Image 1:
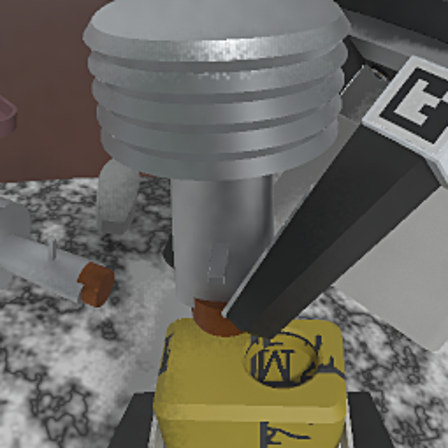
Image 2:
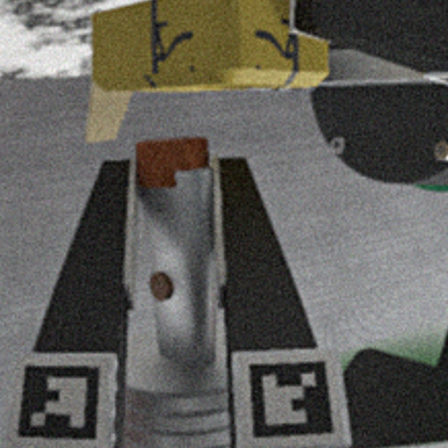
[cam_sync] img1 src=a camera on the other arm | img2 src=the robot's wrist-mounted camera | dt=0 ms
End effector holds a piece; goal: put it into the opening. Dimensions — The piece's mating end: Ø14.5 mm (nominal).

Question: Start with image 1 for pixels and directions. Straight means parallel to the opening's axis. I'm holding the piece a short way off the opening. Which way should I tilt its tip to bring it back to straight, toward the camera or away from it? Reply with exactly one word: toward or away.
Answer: toward

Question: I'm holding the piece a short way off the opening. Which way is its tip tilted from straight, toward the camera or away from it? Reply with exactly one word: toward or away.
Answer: away
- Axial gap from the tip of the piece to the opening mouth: 9.9 mm

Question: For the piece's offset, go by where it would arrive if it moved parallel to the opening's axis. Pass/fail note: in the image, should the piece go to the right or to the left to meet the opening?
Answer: To the right

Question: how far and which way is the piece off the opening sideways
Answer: 11.7 mm left
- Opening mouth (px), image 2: [225, 87]
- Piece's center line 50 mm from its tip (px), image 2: [187, 375]
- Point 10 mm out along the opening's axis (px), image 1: [283, 325]

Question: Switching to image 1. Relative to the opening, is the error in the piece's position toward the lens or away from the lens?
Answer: Away from the lens

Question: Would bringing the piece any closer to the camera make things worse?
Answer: No
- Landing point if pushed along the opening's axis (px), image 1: [229, 343]
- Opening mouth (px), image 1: [282, 356]
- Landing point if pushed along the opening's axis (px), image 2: [170, 89]
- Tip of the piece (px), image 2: [171, 139]
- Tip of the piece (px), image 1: [226, 312]
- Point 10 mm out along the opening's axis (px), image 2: [226, 140]

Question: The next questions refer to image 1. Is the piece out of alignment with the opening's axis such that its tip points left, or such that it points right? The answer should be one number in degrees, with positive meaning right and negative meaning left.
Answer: -1
